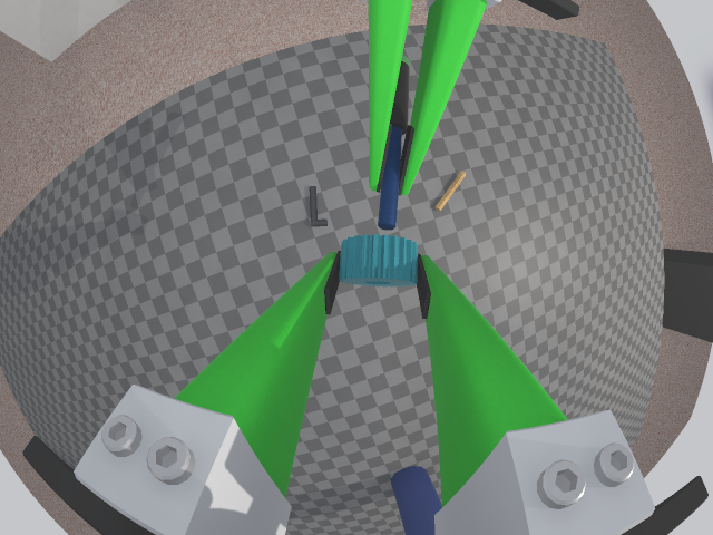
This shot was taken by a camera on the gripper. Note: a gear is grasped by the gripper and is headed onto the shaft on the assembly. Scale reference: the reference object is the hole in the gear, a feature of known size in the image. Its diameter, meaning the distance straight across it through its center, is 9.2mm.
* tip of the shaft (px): x=386, y=228
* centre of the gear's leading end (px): x=379, y=244
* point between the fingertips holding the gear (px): x=378, y=263
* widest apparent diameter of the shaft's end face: 15 px
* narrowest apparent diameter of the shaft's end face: 4 px
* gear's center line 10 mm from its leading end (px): x=378, y=271
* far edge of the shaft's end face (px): x=386, y=230
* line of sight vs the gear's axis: 76 degrees
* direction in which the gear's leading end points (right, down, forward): [0.05, -0.98, 0.20]
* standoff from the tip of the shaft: 6.7 mm
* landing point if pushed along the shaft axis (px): x=381, y=227
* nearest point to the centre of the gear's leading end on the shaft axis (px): x=385, y=245

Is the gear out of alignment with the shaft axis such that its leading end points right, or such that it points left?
left

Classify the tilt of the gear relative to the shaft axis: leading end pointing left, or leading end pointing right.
left

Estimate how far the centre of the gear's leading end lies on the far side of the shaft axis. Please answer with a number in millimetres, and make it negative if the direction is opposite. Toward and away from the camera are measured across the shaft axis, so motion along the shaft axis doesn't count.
+0.1

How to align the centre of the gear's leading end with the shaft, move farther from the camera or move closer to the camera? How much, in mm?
closer, 0.1 mm

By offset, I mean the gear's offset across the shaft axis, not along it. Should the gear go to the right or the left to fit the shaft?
It should go to the right.

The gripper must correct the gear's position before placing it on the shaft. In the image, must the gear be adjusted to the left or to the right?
To the right
